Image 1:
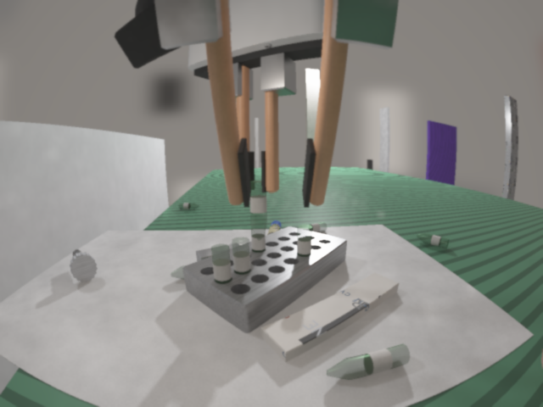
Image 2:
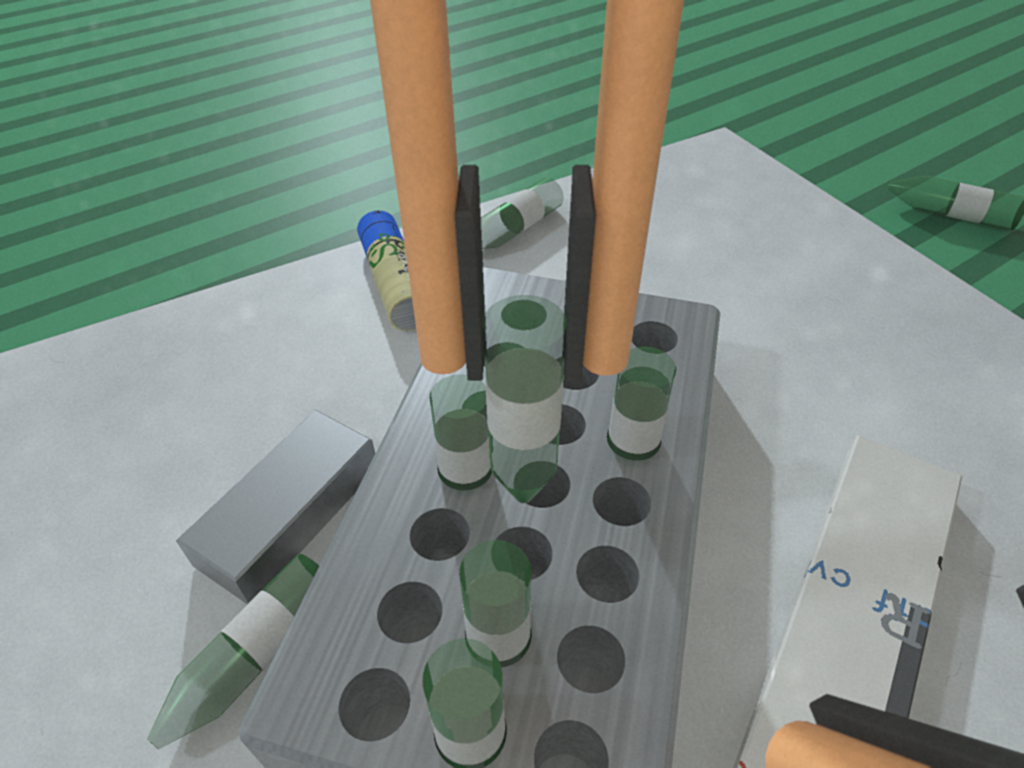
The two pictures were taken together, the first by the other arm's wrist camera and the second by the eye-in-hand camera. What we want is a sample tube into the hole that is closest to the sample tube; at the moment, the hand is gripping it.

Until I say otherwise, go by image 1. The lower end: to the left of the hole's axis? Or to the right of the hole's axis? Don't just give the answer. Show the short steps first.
Lower end at (259, 239), hole at (259, 262)
Gap along the axis ≈ 19.5 mm
Pushed straight in, it lands at (260, 262)
Its miss has a component of 0.9 px right
Scale that way ≈ 1.24 px/mm
Offset = 0.9 / 1.24 = 0.7 mm
So: right
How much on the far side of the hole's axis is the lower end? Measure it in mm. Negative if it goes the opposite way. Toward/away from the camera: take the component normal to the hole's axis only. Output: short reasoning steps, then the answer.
Image 1: lower end at (259, 239), hole at (259, 262)
Image 2: lower end at (523, 496), hole at (521, 553)
Let g be the gap along the axis, d the offset away from image 1's camera, and s the offset to the right in image 1
s ≈ 0.7 mm
In image 1 it looks 17.8 mm out along the axis: 0.9 g + 0.44 d = 17.8
In image 2 it looks 0.3 mm across the axis (right is positive): -0.51 d + 0.86 s = 0.3
Solving: g = 19.5 mm, d = 0.6 mm
So: +0.6
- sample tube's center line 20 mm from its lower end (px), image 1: (258, 214)
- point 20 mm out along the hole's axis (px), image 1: (258, 239)
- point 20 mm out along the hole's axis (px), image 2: (522, 499)
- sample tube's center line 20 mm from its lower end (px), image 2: (524, 430)
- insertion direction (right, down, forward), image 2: [0.01, 0.68, 0.73]
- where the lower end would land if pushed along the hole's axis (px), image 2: (523, 548)
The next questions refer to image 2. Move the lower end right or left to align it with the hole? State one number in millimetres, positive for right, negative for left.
-0.3
